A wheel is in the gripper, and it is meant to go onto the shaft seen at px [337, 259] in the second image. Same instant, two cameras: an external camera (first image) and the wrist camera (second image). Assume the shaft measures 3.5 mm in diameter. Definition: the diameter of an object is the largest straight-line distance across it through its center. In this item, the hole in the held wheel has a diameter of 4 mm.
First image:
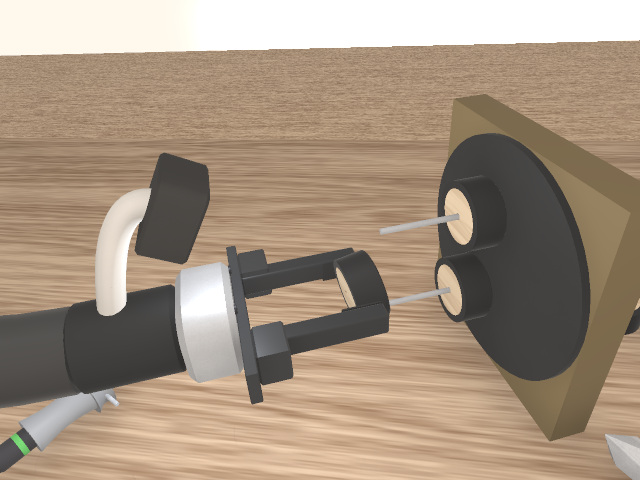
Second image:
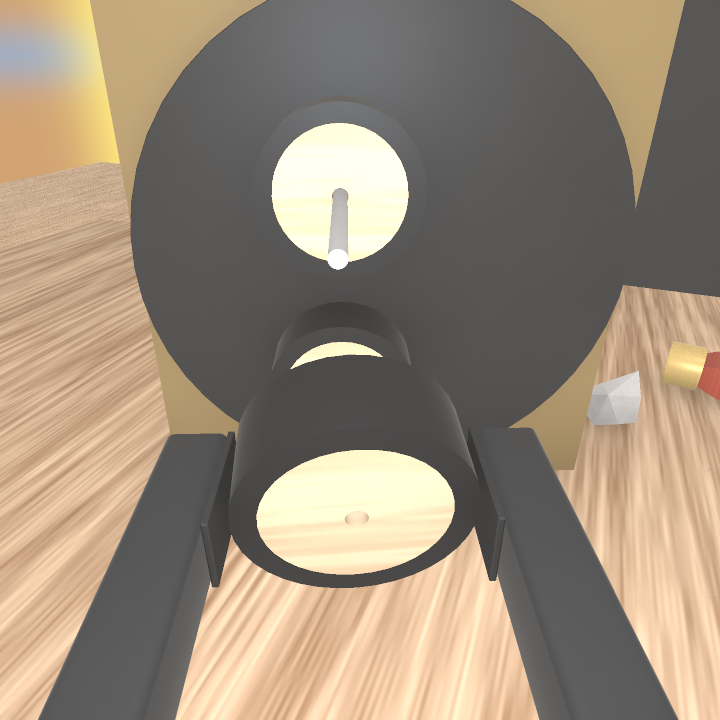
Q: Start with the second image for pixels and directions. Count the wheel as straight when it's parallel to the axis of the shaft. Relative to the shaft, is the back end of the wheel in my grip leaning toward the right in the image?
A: Yes

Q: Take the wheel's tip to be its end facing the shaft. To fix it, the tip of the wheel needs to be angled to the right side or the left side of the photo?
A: It needs to be angled to the right side.

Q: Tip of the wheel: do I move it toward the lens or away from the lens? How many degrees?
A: Away from the lens, 9°

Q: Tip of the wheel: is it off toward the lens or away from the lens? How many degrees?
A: Toward the lens, 9°

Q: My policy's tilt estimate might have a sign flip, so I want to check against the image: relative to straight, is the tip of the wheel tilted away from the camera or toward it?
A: The tip is tilted toward the camera.

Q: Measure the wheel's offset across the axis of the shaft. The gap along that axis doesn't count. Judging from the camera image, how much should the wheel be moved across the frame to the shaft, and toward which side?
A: 2.1 mm toward the left

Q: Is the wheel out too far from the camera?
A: Yes
